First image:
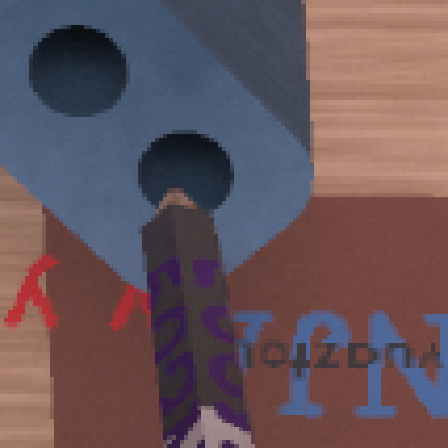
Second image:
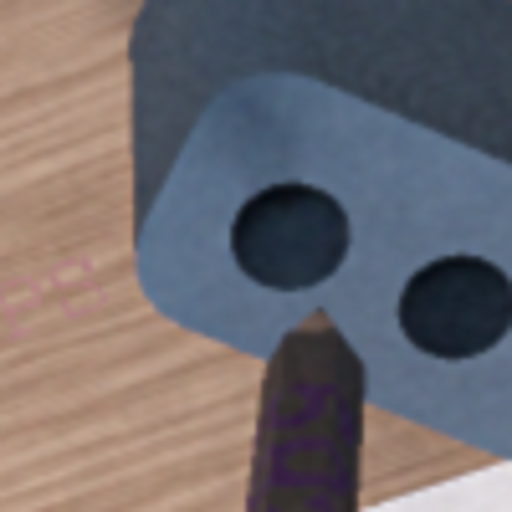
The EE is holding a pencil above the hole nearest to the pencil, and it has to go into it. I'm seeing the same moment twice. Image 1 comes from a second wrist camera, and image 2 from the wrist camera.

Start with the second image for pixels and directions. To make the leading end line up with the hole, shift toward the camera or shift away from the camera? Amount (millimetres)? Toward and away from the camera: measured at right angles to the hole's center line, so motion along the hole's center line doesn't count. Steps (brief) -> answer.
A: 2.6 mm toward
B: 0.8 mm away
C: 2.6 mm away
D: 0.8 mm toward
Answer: The second image: leading end at (320,312), hole at (290,237)
The first image: leading end at (173,189), hole at (185,175)
Let g be the gap along the axis, d the offset away from the second image's camera, and s the offset to the right in the second image
s ≈ 1.4 mm
In the second image it looks 6.4 mm out along the axis: 0.44 g + 0.9 d - 0.01 s = 6.4
In the first image it looks 1.5 mm out along the axis: 0.43 g - 0.9 d - 0.1 s = 1.5
Solving: g = 9.3 mm, d = 2.6 mm
Answer: A
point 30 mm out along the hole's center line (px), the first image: (173,317)
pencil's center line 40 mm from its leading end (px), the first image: (207,422)
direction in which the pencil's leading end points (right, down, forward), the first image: [-0.11, -0.50, 0.86]
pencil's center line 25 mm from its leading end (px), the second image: (305,470)
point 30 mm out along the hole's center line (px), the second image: (319,416)
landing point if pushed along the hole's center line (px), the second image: (311,262)
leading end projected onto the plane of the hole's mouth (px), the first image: (177,150)
